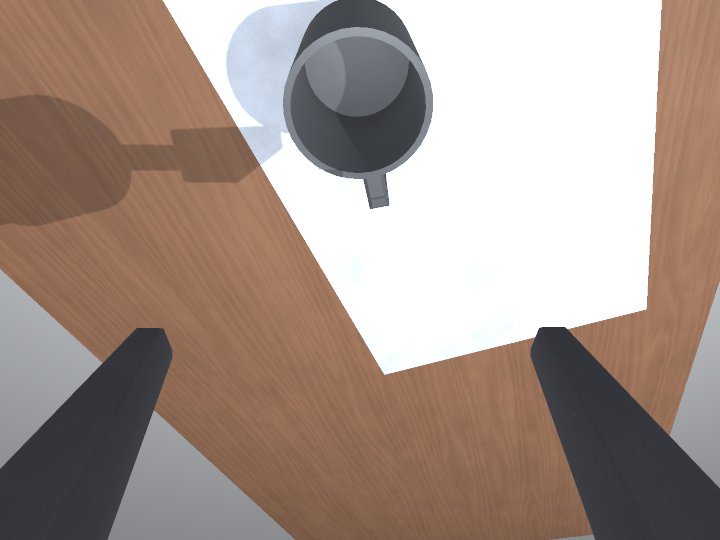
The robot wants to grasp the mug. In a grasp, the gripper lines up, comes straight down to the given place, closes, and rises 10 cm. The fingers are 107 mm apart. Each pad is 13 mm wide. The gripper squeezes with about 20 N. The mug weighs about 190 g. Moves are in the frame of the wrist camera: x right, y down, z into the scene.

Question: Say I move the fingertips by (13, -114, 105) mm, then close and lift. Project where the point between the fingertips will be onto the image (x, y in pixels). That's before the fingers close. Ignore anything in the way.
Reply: (381, 94)

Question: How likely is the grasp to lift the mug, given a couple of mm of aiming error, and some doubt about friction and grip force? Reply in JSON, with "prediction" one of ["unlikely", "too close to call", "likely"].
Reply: {"prediction": "likely"}
